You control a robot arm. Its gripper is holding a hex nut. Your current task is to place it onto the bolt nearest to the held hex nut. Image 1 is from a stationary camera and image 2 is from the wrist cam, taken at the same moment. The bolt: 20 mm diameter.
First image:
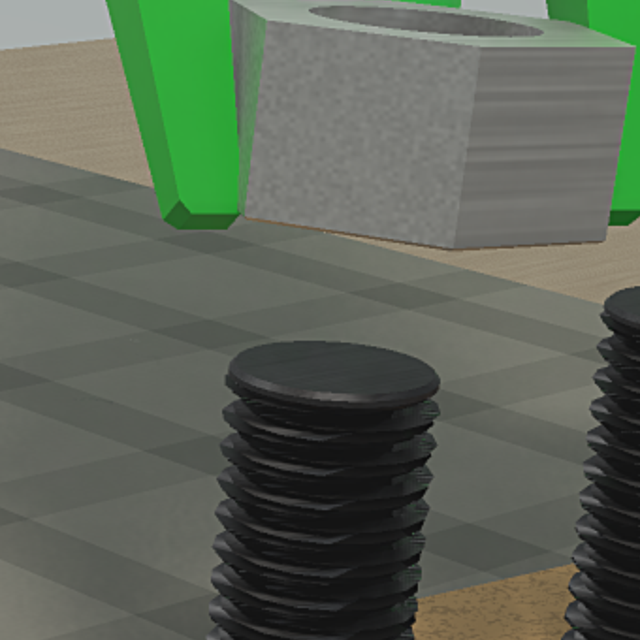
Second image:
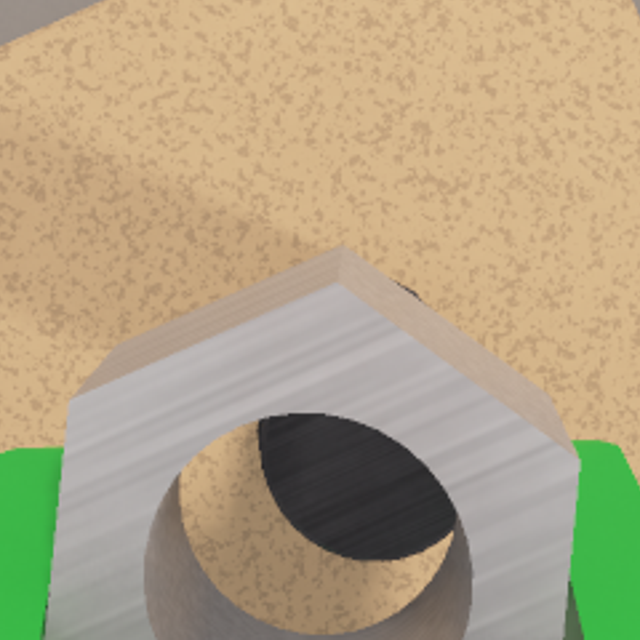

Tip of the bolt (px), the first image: (334,366)
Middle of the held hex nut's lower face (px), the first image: (400,213)
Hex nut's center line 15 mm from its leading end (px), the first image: (422,44)
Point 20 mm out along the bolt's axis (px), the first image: (354,148)
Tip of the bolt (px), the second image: (375,446)
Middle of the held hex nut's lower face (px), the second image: (318,494)
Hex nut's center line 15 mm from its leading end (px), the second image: (308,567)
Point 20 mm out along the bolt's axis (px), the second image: (389,515)
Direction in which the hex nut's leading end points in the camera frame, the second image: [0.06, 0.02, 1.00]
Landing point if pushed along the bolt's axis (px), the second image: (316,447)
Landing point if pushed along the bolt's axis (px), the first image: (385,365)
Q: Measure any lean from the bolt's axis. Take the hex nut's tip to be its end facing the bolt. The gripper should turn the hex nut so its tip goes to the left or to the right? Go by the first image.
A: So the tip goes to the right.
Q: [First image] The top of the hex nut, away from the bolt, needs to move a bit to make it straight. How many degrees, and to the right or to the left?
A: 2° to the left
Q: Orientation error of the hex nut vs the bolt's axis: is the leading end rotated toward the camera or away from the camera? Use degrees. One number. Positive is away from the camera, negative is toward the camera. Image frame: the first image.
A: -3
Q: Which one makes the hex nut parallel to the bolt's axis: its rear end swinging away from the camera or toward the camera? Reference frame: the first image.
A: Toward
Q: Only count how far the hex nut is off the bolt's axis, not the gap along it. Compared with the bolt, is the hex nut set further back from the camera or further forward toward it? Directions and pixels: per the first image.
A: Further back
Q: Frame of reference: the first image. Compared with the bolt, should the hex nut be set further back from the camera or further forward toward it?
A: Further forward
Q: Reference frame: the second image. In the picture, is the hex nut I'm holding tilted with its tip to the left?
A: No
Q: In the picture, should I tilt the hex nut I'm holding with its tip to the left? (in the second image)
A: Yes
